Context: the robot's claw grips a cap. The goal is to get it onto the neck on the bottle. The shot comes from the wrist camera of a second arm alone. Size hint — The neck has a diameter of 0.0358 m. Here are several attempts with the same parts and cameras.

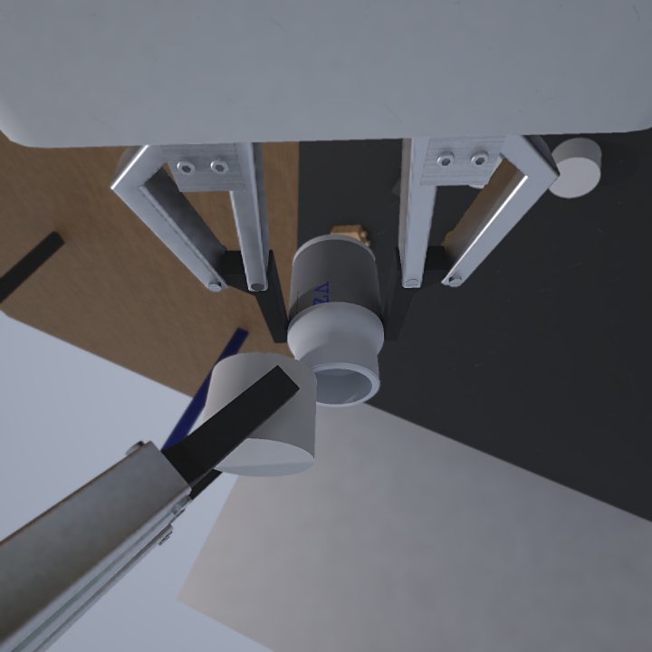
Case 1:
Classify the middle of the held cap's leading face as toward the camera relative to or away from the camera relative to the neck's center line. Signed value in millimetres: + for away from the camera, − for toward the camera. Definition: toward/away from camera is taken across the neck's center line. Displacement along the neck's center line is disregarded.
-6.5
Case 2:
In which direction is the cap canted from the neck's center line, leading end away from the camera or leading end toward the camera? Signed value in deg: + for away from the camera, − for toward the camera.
-2.3
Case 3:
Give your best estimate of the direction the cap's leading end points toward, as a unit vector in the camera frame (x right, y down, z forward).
[0.01, -0.79, 0.61]
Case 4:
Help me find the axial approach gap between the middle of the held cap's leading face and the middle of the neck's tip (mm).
1.0

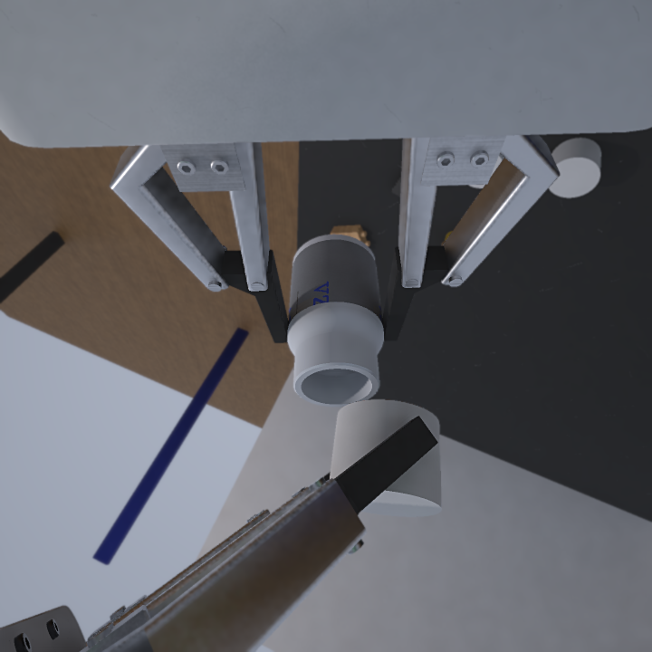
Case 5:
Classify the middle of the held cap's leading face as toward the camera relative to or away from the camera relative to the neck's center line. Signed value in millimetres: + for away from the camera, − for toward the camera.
8.0
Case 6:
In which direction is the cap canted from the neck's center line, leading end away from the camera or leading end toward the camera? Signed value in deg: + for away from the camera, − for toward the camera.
-3.4
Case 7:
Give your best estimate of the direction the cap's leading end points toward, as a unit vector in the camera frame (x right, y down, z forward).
[0.13, -0.81, 0.58]
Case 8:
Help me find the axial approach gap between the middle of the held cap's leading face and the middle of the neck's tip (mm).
11.7

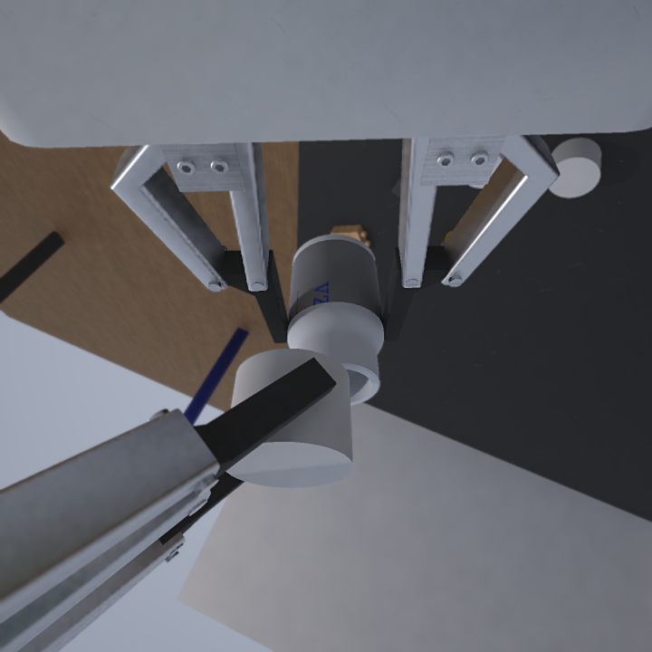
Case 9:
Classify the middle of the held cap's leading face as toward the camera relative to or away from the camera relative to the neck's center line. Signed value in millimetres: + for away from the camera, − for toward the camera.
-18.8
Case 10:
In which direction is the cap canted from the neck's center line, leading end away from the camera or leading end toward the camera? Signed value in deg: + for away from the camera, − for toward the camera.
0.0
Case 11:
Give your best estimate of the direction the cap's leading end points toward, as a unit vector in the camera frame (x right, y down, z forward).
[0.00, -0.77, 0.64]
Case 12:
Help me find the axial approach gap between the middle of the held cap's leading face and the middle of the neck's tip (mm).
7.8

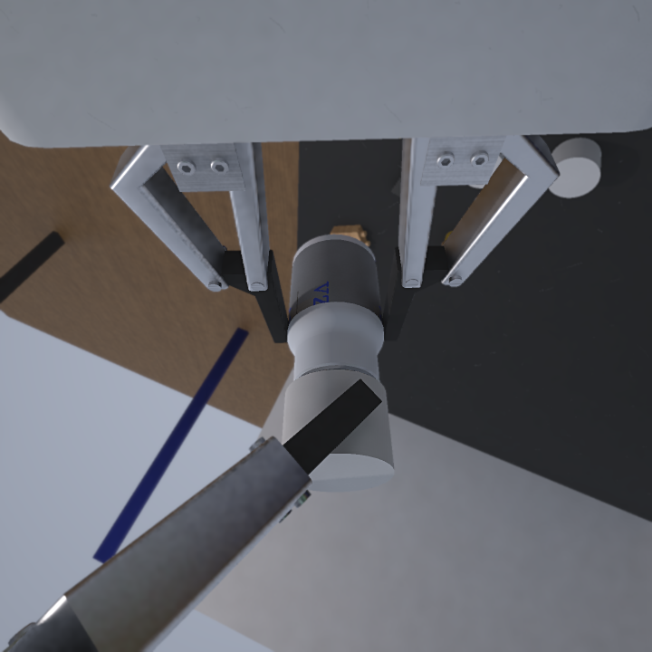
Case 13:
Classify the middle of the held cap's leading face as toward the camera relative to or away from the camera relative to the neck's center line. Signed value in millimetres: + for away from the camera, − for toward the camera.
-0.2
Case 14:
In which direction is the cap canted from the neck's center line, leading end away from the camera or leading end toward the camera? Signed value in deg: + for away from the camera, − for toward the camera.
0.0
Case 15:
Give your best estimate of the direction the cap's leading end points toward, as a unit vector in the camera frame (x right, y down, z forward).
[-0.01, -0.77, 0.64]
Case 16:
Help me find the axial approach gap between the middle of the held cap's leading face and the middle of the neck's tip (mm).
3.8

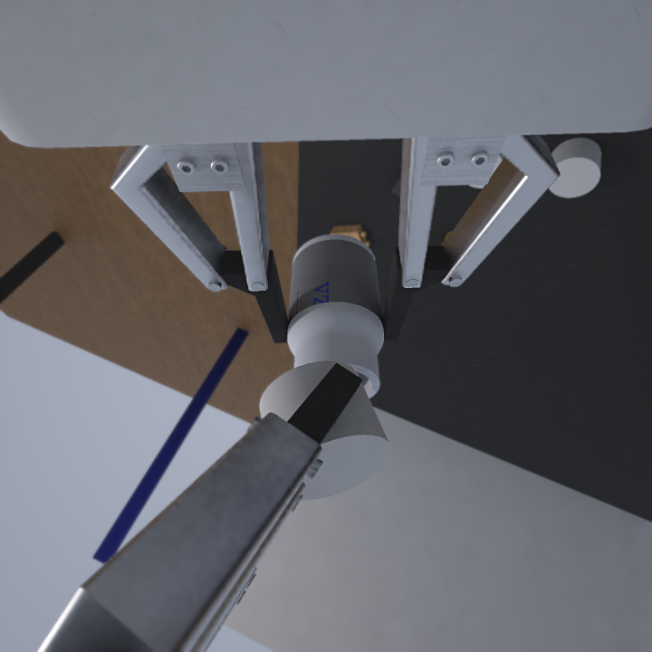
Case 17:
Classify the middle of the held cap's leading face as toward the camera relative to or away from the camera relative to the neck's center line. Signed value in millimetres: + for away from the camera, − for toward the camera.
-4.9
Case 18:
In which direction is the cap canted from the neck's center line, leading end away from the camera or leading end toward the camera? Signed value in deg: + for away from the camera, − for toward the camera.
6.7
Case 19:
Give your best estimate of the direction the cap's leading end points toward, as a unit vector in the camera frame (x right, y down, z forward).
[-0.29, -0.66, 0.69]
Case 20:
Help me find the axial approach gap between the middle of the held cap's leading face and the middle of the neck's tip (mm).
6.4

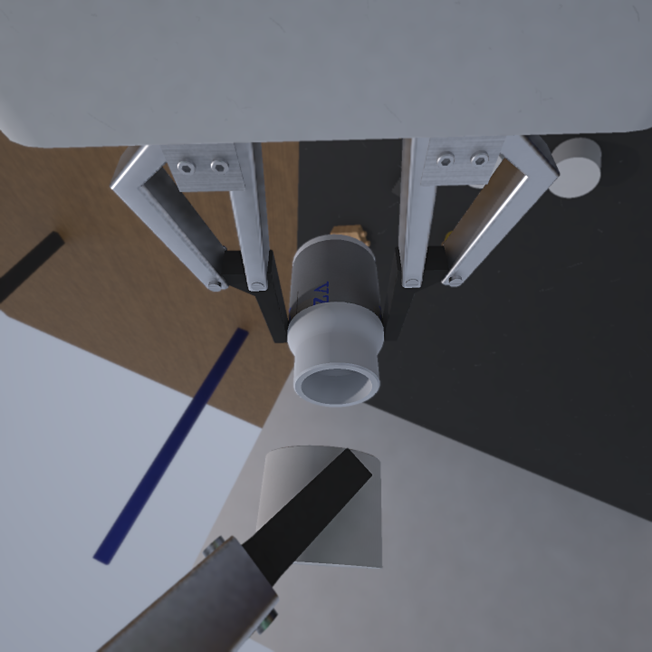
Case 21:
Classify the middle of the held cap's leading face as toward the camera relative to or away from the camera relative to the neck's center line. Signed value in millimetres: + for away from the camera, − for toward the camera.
-3.5
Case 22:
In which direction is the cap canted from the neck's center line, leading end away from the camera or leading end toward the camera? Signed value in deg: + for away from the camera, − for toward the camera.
-6.9
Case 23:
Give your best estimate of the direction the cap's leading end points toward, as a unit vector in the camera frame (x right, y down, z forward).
[0.06, -0.84, 0.54]
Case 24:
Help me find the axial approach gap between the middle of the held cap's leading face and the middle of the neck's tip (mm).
31.4

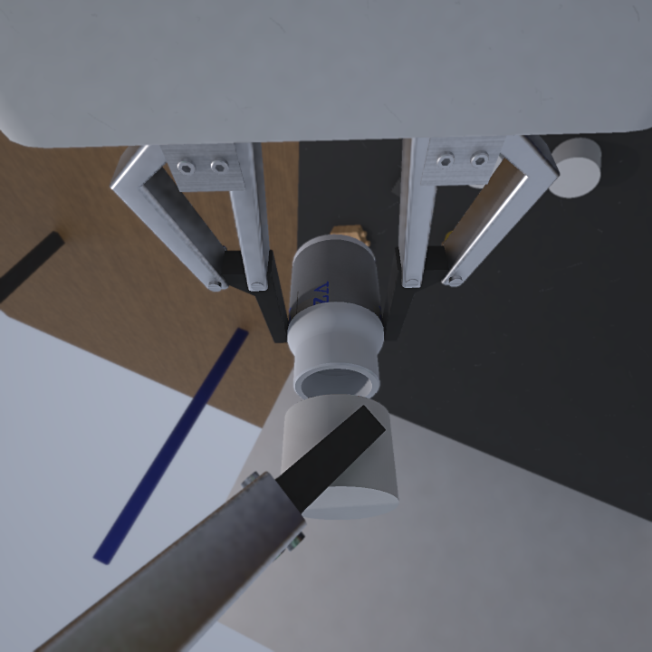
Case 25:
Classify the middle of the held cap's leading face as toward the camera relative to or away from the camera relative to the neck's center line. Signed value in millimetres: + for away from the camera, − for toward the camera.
0.0
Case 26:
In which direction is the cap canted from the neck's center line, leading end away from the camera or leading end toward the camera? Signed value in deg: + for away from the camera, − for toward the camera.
0.0
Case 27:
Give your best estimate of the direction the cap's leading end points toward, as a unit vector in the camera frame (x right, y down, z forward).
[0.00, -0.77, 0.64]
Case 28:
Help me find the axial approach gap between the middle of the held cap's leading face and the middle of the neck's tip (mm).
13.8

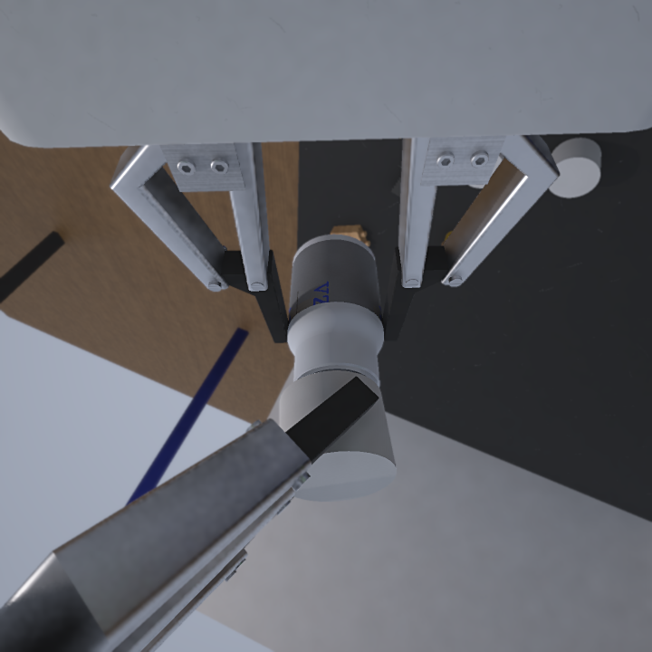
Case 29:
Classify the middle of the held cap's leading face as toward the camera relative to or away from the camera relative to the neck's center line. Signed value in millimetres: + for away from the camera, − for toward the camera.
-1.1
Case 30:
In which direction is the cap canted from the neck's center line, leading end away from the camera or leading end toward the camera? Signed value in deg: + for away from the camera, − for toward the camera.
5.0
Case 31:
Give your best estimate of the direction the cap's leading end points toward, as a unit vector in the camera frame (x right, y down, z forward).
[-0.08, -0.71, 0.70]
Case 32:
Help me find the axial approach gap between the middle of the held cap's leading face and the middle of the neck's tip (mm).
6.6
